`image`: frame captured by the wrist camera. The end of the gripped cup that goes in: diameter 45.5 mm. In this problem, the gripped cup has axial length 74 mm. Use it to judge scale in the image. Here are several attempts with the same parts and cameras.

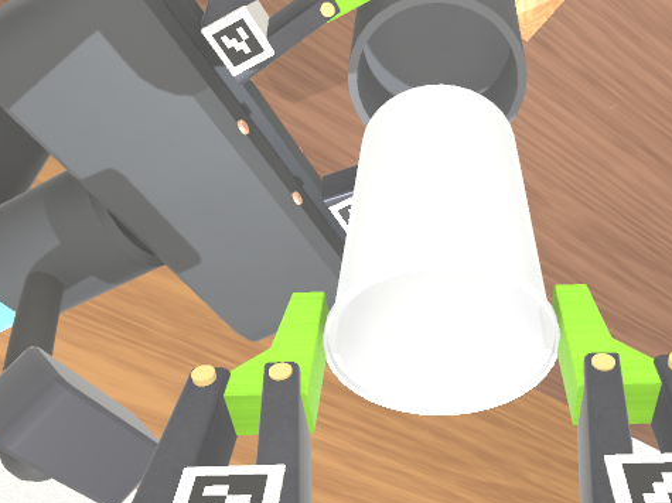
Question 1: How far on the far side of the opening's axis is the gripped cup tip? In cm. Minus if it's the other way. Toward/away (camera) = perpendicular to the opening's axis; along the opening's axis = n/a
-0.38
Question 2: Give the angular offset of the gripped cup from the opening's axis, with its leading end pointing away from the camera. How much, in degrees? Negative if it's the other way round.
0
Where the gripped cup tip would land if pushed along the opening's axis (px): (437, 73)
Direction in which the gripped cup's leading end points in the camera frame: [-0.01, -0.77, 0.64]

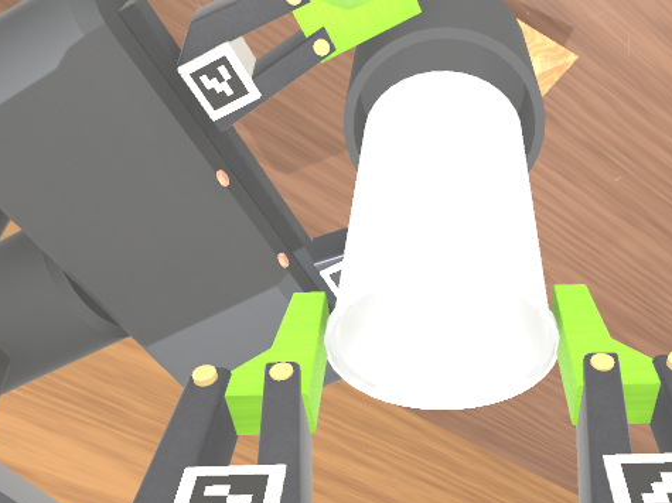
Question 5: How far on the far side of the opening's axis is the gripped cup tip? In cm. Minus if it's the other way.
-0.25
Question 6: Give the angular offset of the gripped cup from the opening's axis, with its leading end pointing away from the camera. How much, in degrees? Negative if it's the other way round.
-11
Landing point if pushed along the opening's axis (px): (442, 124)
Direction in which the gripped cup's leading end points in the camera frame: [0.01, -0.82, 0.58]

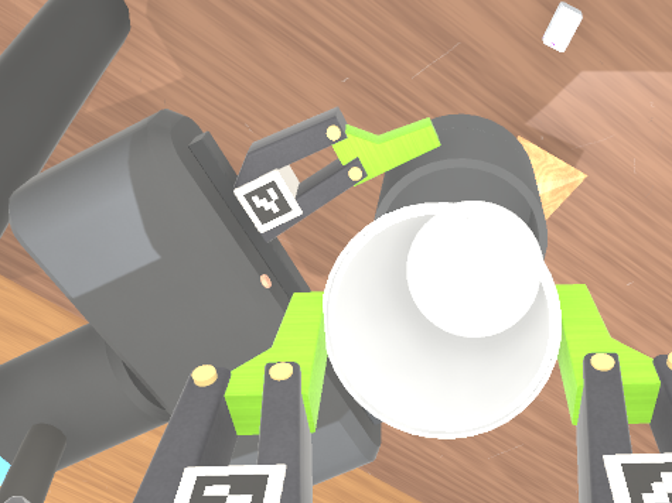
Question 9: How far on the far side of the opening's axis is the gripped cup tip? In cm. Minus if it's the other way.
-0.02
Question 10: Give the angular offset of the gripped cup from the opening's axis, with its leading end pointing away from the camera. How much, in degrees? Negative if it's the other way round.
20
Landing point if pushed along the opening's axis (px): (471, 242)
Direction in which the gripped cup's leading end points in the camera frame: [0.15, -0.26, 0.96]

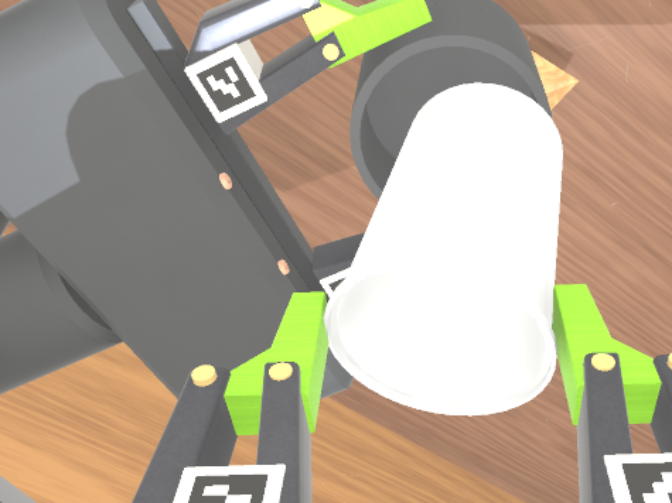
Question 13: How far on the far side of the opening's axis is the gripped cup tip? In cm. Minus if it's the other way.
0.16
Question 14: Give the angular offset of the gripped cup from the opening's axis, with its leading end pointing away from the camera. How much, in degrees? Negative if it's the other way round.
-9
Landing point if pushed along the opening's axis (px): (482, 141)
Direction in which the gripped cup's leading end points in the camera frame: [0.18, -0.77, 0.61]

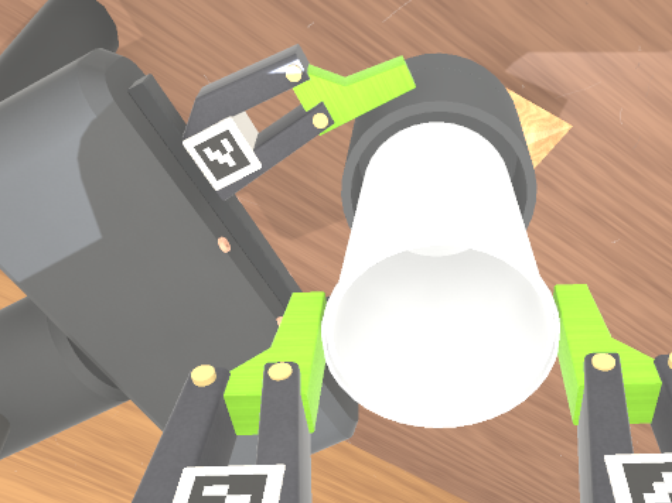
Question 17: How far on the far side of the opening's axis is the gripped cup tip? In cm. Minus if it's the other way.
-0.26
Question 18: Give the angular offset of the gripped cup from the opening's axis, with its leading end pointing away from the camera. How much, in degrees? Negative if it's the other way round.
0
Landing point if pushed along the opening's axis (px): (436, 190)
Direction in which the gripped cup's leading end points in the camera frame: [-0.02, -0.62, 0.78]

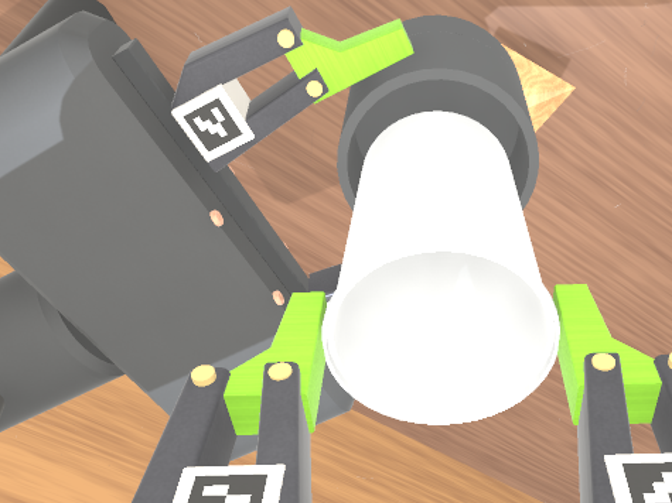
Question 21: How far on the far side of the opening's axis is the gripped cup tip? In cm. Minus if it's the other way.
0.35
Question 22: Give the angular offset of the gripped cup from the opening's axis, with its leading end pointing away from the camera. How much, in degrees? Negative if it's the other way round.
0
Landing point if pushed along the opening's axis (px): (436, 180)
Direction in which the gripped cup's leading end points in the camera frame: [-0.02, -0.67, 0.75]

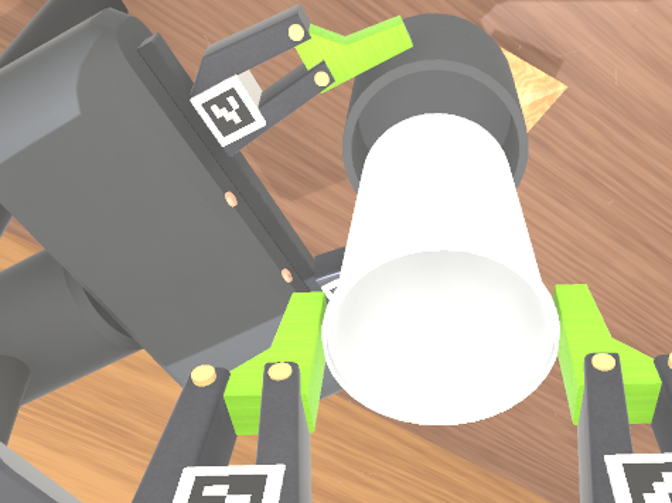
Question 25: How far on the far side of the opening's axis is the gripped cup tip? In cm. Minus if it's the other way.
0.00
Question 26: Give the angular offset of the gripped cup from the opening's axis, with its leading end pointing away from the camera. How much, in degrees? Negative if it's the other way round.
0
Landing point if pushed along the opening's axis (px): (435, 154)
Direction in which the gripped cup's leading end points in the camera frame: [-0.02, -0.66, 0.75]

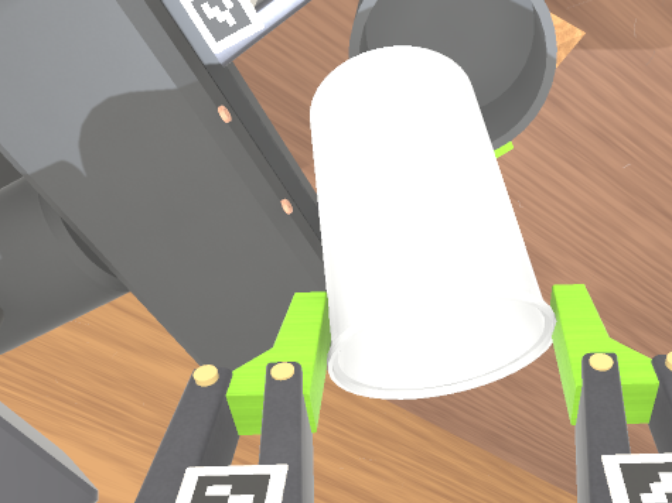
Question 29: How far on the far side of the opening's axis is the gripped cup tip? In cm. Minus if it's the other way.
0.60
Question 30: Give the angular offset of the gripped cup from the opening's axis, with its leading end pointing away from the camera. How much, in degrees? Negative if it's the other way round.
-24
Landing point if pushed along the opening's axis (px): (395, 83)
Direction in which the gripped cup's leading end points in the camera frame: [-0.19, -0.89, 0.42]
